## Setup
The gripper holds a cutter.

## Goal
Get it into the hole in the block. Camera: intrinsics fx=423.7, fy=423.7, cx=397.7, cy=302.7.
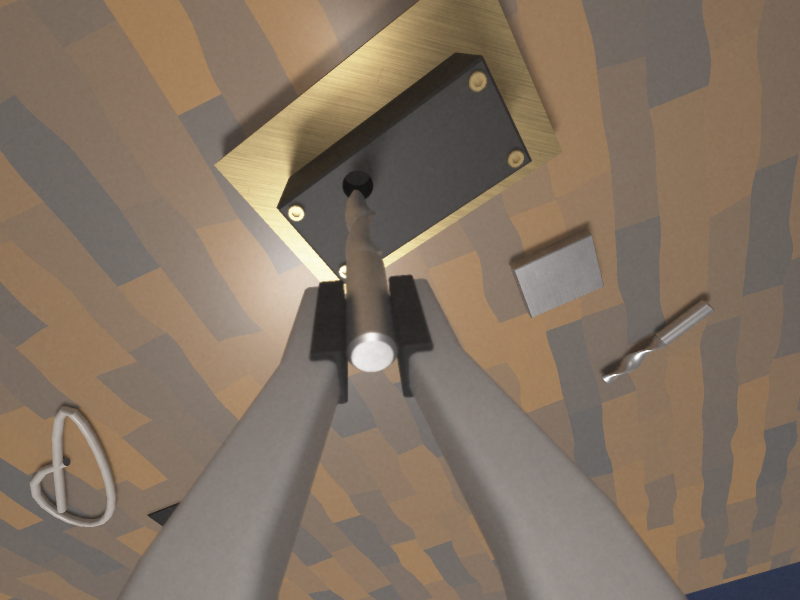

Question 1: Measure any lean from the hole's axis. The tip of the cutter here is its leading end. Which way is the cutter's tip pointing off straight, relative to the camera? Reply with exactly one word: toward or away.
toward
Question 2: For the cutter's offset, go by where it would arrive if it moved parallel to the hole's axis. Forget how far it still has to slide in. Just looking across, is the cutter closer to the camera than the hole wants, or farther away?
farther away
